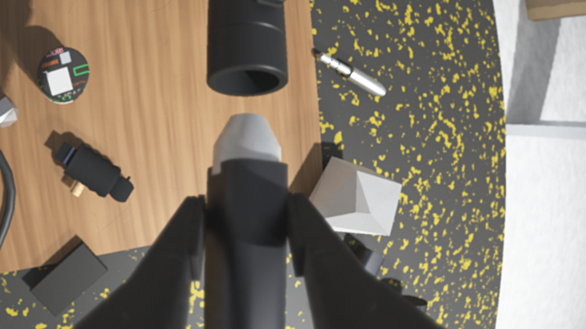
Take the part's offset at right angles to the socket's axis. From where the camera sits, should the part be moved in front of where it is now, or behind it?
behind
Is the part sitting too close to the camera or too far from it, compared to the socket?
Too close
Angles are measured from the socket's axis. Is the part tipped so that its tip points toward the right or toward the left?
Its tip points toward the right.
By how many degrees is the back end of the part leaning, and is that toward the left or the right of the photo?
3°, toward the left.
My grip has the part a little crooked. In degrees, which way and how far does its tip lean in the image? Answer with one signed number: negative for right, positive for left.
-3°
